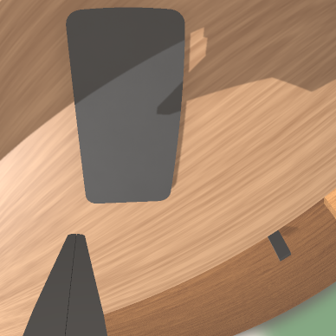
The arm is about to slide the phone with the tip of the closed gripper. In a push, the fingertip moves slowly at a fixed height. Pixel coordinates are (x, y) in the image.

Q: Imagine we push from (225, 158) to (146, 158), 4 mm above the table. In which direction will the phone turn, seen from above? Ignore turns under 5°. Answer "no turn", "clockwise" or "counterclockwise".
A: clockwise
